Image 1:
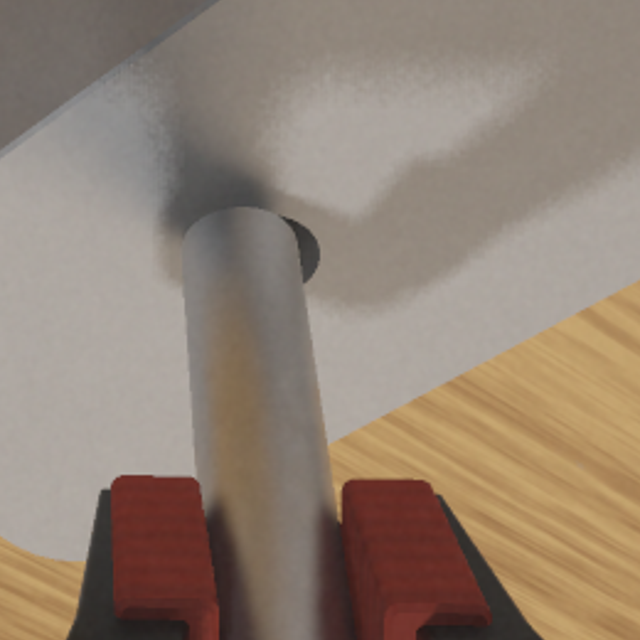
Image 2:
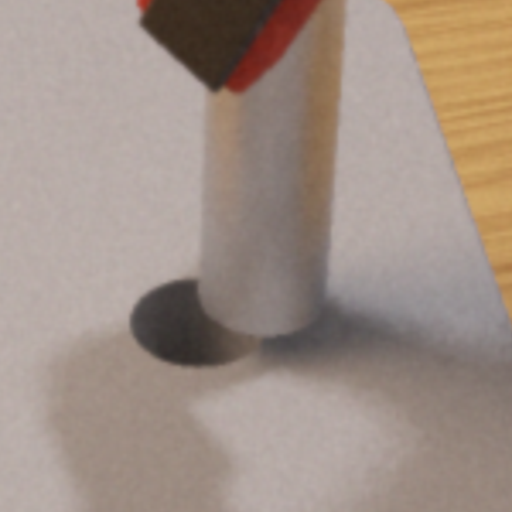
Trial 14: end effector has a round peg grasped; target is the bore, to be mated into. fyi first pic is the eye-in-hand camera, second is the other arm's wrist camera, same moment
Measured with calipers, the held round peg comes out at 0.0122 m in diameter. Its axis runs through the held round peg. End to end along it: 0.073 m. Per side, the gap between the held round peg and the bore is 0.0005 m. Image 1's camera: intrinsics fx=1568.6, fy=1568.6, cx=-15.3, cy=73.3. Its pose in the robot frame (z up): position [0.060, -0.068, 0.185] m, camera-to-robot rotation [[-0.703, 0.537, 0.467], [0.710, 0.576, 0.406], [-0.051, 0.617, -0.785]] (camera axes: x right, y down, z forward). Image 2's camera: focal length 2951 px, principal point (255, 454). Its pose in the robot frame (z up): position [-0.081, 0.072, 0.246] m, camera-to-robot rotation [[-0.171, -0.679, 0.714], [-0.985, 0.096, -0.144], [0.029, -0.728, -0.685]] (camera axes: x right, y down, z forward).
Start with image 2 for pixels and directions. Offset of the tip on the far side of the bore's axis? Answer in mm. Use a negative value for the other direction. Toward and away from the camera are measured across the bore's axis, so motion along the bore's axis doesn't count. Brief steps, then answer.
Image 2: tip at (262, 299), bore at (198, 322)
Image 1: tip at (238, 244), bore at (259, 257)
Let g be the gap along the axis, d the offset away from image 2's camera, and s the offset to the right in image 2
s ≈ 6.1 mm
In image 2 it looks 2.3 mm out along the axis: 0.76 g + 0.65 d - 0.01 s = 2.3
In image 1 it looks -2.0 mm across the axis (right is positive): -0.92 d - 0.4 s = -2.0
Solving: g = 3.5 mm, d = -0.5 mm
Answer: -0.5
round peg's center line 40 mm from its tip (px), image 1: (273, 569)
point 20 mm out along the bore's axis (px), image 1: (276, 399)
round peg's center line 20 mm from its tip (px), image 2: (270, 131)
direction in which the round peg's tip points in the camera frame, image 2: [-0.04, 0.73, 0.69]
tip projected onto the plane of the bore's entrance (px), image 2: (261, 327)
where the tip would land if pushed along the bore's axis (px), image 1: (236, 222)
